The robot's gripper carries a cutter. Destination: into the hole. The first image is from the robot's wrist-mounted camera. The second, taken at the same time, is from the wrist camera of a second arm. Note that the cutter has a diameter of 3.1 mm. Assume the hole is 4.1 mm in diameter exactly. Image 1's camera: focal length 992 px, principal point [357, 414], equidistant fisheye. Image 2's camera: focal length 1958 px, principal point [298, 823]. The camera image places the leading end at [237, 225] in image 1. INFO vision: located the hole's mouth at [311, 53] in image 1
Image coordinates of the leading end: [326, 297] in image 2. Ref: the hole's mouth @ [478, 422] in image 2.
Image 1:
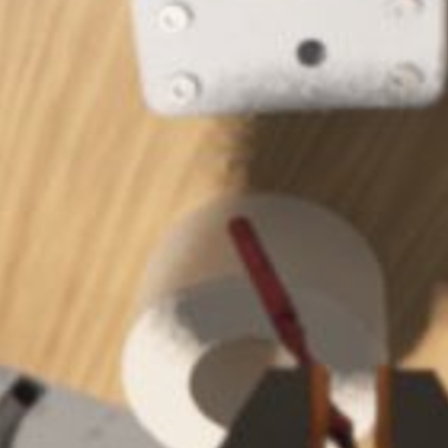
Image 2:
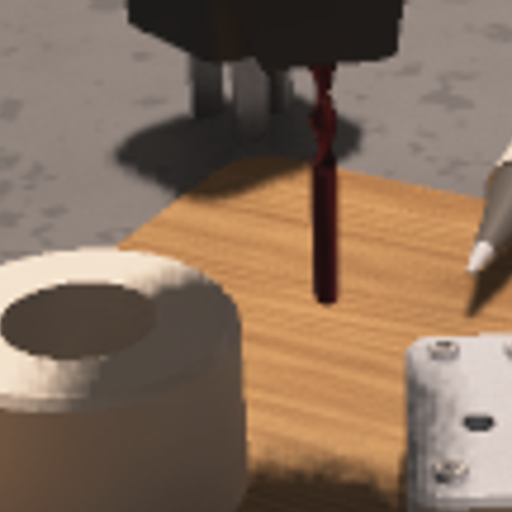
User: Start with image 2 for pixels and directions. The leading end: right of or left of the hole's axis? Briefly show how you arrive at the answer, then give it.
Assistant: Leading end at [326, 297], hole at [478, 422]
Gap along the axis ≈ 11.8 mm
Pushed straight in, it lands at [329, 383]
Its miss has a component of 150.0 px left
Scale that way ≈ 8.13 px/mm
Offset = 150.0 / 8.13 = 18.5 mm
So: Left
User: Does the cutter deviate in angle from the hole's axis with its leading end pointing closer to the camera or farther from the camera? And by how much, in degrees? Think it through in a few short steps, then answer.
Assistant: If it were straight, the cutter would be seen about 62° from end-on
It's seen about 43° from end-on
Its rear end leans 62 - 43 = 19° closer to the camera, so its leading end points farther from the camera
So: 19 degrees farther
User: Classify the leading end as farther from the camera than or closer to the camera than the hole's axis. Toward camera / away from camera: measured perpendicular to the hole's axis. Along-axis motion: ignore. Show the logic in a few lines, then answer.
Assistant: Image 2: leading end at [326, 297], hole at [478, 422]
Image 1: leading end at [237, 225], hole at [311, 53]
Let g be the gap along the axis, d the offset away from image 2's camera, and s the offset to the right in image 2
s ≈ -18.5 mm
In image 2 it looks 14.6 mm out along the axis: 0.86 g + 0.52 d + 0.02 s = 14.6
In image 1 it looks -7.1 mm across the axis (right is positive): -0.99 d - 0.13 s = -7.1
Solving: g = 11.6 mm, d = 9.6 mm
So: Farther
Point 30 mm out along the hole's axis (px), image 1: [299, 167]
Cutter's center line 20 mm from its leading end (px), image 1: [282, 313]
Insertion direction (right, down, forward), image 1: [0.00, -0.69, 0.73]
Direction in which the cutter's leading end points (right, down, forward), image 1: [-0.34, -0.63, 0.70]
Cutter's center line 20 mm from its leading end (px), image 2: [323, 172]
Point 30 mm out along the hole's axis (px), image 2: [487, 186]
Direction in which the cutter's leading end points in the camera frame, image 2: [0.03, 0.46, 0.89]
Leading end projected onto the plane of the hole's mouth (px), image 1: [246, 179]
